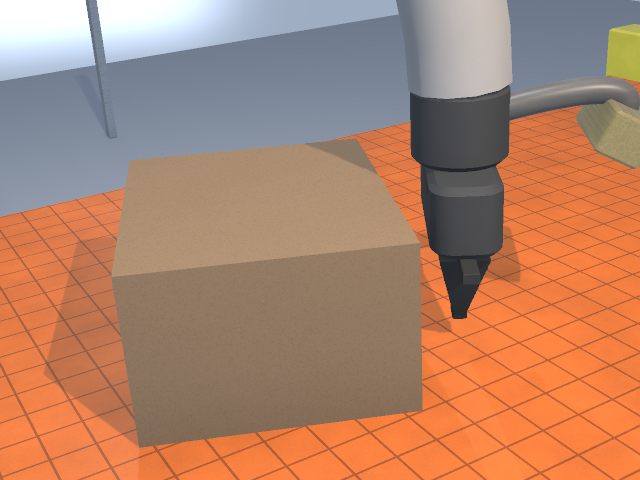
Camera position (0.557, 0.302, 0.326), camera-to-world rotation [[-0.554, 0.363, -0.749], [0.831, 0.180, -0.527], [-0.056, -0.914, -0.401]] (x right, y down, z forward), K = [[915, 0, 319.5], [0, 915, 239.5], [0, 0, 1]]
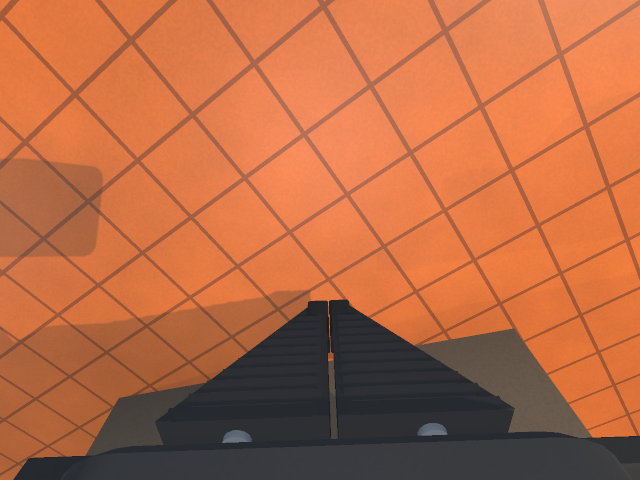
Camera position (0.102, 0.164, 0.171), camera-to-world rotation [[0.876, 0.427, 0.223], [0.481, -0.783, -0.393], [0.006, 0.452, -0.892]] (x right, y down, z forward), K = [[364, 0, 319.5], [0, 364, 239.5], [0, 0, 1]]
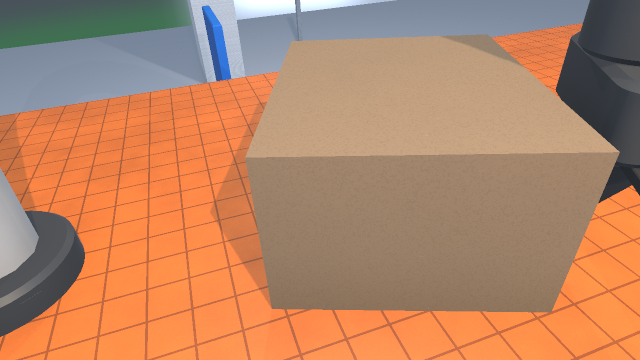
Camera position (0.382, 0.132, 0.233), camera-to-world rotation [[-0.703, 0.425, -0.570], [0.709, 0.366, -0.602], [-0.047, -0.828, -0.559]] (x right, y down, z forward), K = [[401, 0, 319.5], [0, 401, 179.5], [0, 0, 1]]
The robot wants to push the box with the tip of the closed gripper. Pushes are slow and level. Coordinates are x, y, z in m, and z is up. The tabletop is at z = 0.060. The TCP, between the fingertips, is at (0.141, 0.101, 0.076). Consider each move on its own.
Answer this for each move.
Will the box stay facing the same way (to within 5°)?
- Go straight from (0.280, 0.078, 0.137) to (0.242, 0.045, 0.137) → Yes.
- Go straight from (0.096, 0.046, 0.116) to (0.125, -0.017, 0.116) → No.
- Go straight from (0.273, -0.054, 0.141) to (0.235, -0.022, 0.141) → Yes.
